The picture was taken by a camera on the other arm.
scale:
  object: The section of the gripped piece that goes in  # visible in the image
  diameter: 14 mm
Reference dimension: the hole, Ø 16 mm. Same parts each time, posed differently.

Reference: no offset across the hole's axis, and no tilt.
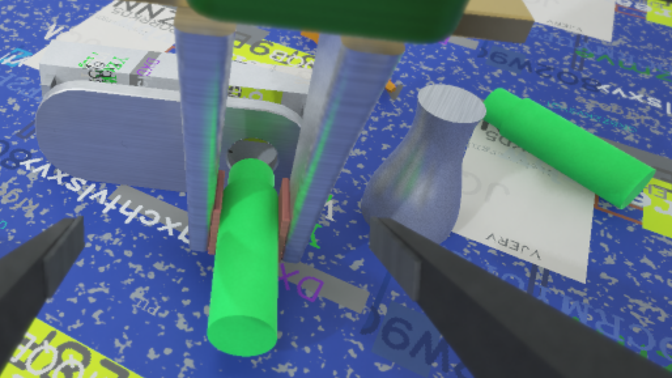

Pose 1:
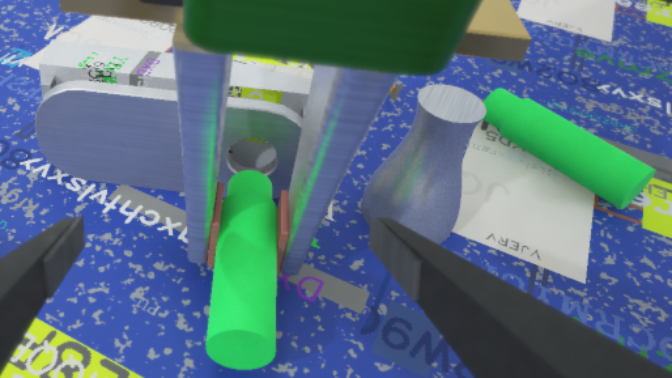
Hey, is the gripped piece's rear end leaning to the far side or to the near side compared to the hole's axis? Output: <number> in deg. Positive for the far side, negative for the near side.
0
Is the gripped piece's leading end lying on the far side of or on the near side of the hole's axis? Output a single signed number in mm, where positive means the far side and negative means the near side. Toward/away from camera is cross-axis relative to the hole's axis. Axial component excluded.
3.0
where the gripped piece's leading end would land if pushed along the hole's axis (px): (251, 166)
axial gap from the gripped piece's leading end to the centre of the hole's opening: 9.7 mm

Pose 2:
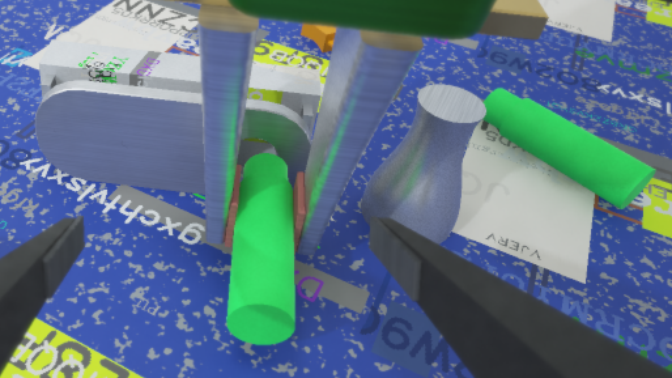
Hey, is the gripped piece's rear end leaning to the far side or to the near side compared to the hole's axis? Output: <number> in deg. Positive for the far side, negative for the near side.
0
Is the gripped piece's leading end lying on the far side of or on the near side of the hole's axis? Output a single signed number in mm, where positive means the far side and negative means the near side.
1.6
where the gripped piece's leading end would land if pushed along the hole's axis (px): (265, 163)
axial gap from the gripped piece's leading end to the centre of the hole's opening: 2.9 mm

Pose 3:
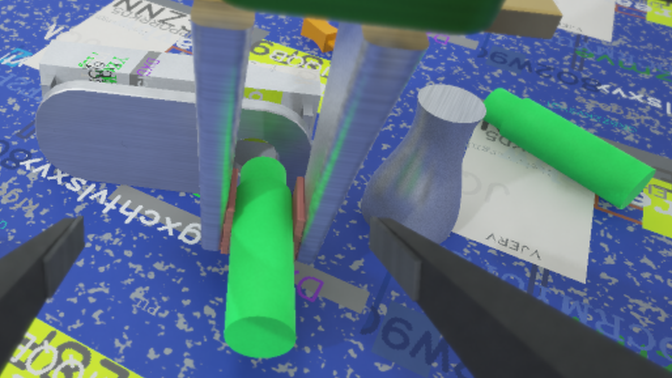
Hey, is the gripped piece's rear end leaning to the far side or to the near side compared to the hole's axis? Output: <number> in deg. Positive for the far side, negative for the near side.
0
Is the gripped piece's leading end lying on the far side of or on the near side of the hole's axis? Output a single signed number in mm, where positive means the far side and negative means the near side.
-2.3
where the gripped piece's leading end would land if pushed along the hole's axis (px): (263, 153)
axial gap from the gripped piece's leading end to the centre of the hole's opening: 9.4 mm

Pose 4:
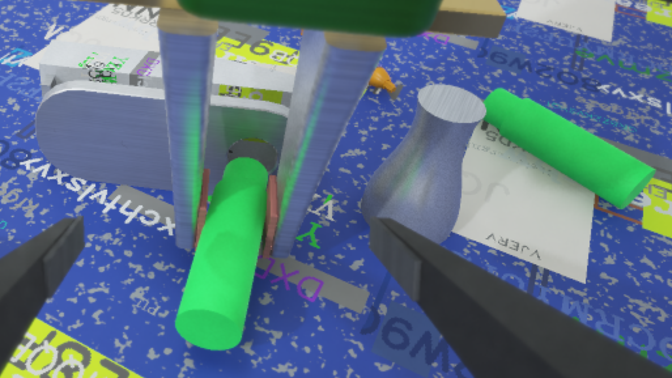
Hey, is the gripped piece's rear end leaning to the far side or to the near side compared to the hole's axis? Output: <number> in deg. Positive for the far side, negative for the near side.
1
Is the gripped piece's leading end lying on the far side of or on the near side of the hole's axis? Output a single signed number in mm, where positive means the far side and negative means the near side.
1.5
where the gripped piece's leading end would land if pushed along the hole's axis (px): (247, 162)
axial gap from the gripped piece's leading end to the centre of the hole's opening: 5.6 mm

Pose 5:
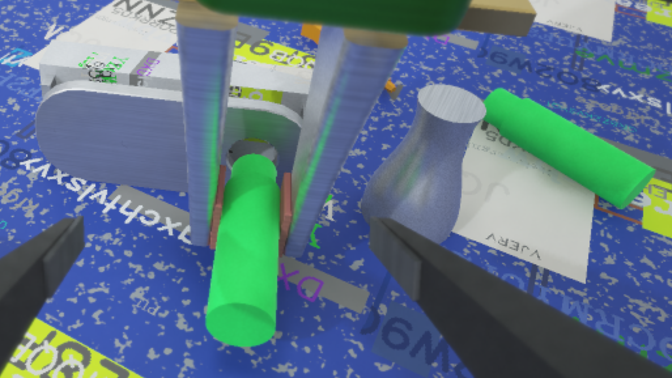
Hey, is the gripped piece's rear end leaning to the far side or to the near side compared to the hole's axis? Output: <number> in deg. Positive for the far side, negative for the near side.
-2
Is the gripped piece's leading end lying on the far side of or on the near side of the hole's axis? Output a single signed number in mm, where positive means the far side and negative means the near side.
-0.5
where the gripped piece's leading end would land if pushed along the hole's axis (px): (254, 157)
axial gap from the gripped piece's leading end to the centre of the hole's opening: 6.3 mm

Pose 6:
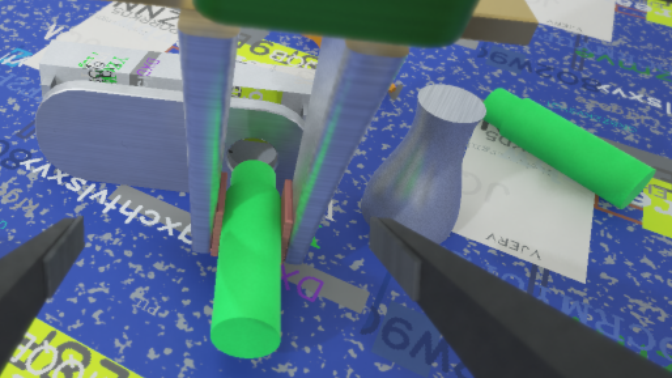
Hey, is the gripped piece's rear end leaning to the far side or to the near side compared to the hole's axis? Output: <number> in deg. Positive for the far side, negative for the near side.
0
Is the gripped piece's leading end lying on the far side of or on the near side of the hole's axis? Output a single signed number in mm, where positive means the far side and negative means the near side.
0.3
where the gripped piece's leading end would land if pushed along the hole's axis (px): (254, 159)
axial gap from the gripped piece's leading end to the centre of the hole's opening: 8.1 mm

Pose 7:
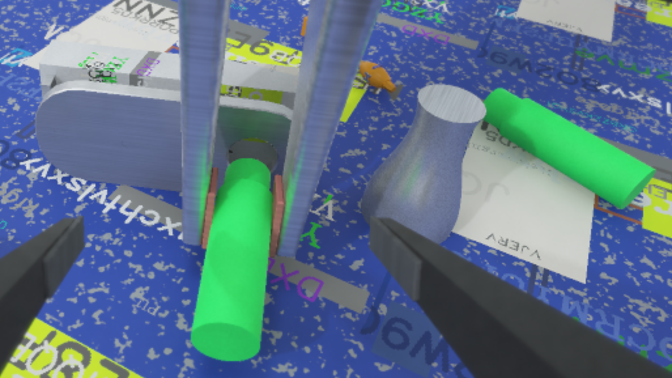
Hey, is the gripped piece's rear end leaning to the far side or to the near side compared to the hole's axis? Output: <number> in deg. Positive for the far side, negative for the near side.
3
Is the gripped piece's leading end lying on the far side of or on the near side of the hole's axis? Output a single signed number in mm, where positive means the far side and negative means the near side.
-1.7
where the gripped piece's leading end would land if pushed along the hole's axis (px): (249, 154)
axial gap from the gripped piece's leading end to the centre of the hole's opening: 9.4 mm
